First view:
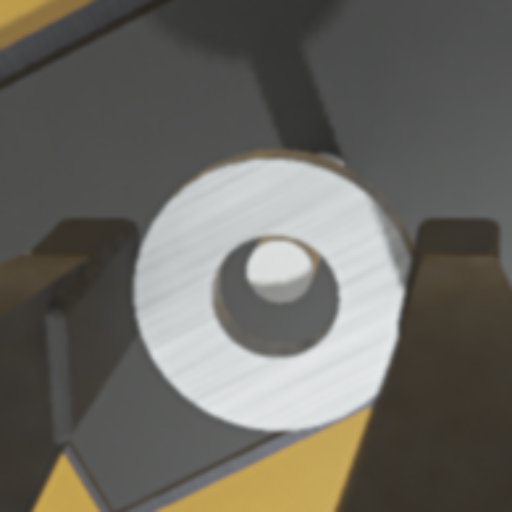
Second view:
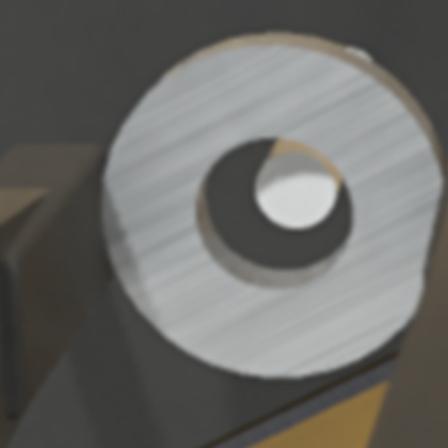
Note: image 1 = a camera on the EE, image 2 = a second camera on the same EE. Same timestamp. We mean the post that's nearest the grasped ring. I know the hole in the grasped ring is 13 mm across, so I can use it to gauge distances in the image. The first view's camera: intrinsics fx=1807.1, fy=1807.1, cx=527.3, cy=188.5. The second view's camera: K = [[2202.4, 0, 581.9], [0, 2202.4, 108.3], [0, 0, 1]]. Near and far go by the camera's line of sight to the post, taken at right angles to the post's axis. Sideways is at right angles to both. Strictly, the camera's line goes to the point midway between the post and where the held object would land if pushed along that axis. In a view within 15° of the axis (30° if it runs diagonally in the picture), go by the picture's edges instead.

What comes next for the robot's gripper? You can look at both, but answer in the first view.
It's lined up and straight, so slide it straight on.
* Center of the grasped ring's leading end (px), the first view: (282, 283)
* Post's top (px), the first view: (279, 271)
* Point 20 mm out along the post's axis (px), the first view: (252, 332)
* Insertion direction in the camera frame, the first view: [0.00, -0.24, 0.97]
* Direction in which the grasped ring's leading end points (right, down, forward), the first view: [0.00, -0.24, 0.97]
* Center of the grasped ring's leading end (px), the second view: (282, 197)
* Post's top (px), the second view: (295, 189)
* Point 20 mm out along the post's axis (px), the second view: (261, 260)
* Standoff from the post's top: 3 mm
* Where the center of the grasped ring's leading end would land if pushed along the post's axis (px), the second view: (287, 186)
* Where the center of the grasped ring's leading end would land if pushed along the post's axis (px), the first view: (286, 274)
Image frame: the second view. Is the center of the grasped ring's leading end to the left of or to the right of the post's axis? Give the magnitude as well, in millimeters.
Left, 1 mm
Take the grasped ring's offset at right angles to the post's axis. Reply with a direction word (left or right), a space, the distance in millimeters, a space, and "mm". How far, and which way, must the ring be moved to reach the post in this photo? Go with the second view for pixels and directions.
right 1 mm
